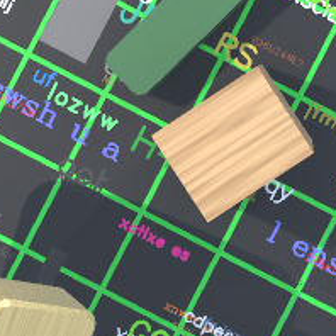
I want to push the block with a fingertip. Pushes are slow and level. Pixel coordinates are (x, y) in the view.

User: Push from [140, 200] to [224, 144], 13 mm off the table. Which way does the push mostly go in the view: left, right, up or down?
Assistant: right

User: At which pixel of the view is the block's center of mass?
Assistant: [236, 138]

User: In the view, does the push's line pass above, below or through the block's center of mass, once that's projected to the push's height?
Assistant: Through it

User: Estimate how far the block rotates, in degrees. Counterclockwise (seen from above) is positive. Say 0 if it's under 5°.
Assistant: 0
